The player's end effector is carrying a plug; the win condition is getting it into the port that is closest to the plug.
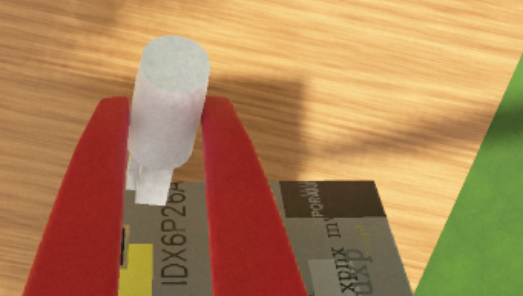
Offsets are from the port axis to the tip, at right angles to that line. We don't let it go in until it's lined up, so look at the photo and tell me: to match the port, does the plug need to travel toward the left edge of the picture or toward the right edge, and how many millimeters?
Toward the left edge, 9.9 mm
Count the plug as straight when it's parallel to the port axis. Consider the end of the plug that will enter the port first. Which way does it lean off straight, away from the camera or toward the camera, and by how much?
Away from the camera, 19°
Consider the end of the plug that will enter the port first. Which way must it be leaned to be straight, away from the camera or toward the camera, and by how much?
Toward the camera, 19°
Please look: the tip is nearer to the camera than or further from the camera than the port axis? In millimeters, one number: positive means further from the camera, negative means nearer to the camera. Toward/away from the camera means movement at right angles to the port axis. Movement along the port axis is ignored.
3.0
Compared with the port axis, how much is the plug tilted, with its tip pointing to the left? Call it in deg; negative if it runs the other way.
7
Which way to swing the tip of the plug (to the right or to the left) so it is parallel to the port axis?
right
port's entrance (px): [107, 246]
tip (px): [150, 182]
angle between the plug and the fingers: 72°
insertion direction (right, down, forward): [-0.01, 0.92, 0.39]
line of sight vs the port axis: 49°
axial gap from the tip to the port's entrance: 14.7 mm
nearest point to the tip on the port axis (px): [105, 192]
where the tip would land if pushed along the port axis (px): [151, 235]
